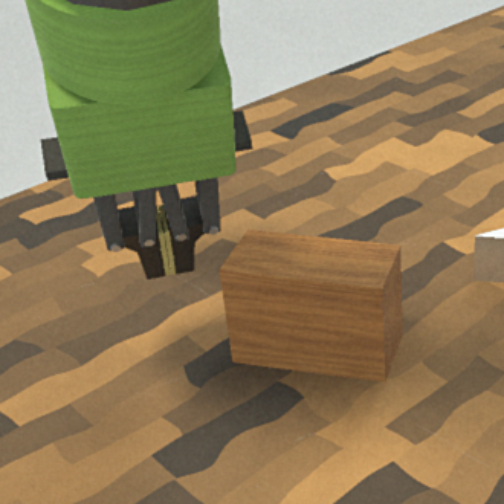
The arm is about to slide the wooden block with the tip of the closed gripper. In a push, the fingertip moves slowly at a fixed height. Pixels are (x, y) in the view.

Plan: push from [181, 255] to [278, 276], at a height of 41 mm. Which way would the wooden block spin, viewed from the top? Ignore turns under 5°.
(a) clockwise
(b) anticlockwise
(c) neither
c
